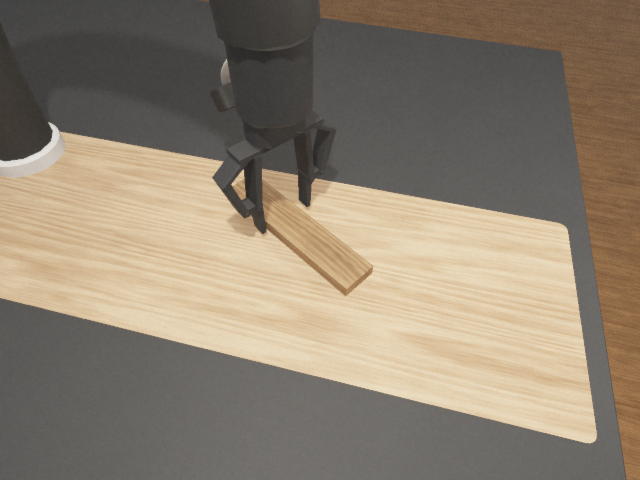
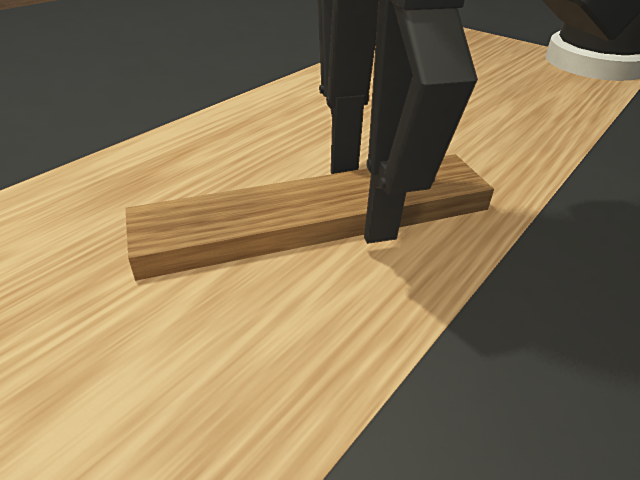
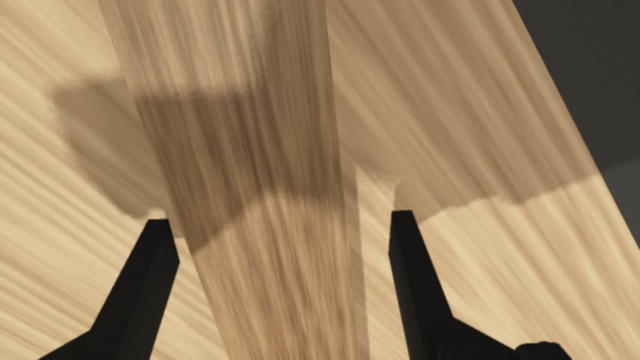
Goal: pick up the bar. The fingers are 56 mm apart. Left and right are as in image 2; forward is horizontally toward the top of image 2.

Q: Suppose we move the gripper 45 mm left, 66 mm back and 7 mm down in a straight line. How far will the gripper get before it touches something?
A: About 9 mm
